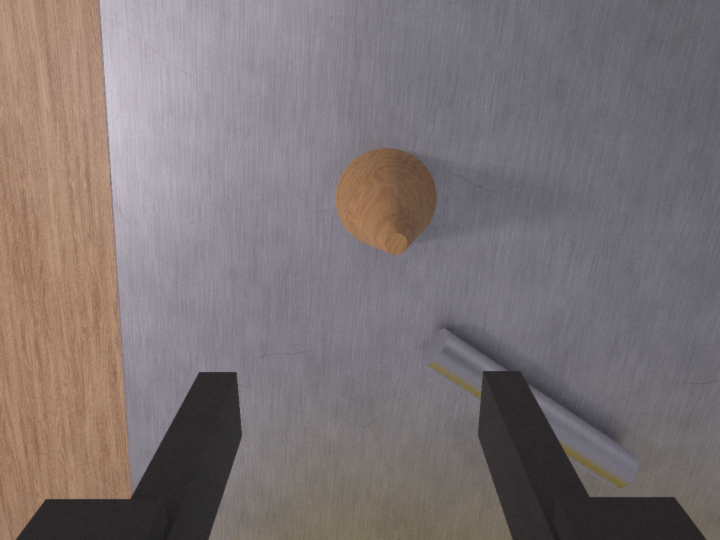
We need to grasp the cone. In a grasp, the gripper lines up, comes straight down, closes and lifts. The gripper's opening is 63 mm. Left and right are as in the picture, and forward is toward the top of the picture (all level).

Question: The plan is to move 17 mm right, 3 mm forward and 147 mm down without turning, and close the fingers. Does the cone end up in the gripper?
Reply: Yes
